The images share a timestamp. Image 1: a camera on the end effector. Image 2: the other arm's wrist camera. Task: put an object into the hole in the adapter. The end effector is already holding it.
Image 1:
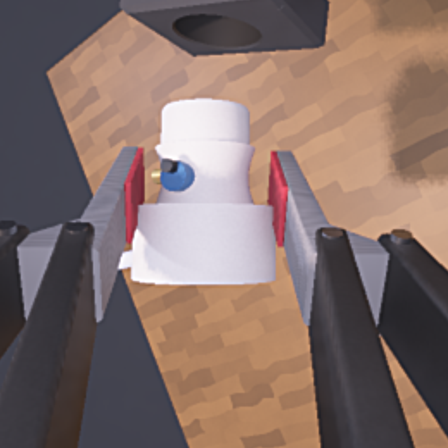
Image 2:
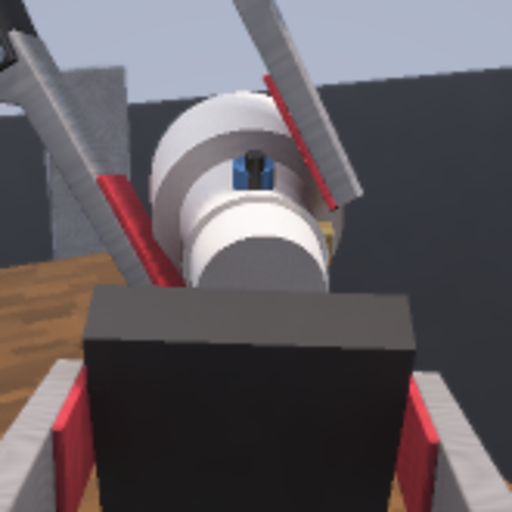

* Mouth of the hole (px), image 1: (217, 33)
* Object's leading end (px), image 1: (206, 109)
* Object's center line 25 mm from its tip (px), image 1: (205, 185)
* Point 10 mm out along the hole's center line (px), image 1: (213, 61)
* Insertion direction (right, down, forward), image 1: [0.13, -0.98, 0.12]
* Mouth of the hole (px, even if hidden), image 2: (265, 385)
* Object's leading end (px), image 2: (261, 294)
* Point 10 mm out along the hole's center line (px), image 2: (265, 353)
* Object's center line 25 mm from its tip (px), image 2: (251, 237)
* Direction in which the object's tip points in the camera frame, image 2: [0.10, 0.63, -0.77]
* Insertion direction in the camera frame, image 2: [-0.01, 0.68, -0.74]
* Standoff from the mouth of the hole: 27.2 mm
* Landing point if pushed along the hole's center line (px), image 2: (259, 376)
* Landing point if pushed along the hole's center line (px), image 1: (216, 30)
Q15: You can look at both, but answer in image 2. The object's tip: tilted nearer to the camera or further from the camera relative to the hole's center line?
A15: Nearer
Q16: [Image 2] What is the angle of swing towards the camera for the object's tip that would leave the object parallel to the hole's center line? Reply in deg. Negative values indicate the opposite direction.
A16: -4
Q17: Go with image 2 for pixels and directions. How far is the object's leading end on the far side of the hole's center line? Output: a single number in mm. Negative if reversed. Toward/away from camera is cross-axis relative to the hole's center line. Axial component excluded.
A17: -2.3
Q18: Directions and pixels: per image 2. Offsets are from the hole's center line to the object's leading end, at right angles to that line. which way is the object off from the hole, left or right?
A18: left
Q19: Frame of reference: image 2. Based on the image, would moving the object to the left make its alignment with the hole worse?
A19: Yes
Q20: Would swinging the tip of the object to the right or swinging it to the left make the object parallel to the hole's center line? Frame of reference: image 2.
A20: Left
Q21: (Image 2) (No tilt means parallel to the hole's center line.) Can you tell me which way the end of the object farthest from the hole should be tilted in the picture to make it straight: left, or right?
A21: Right
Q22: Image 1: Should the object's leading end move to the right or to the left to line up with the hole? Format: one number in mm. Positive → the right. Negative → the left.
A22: 0.3
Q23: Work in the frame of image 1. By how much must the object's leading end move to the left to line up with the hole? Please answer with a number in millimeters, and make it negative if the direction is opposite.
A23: -0.3
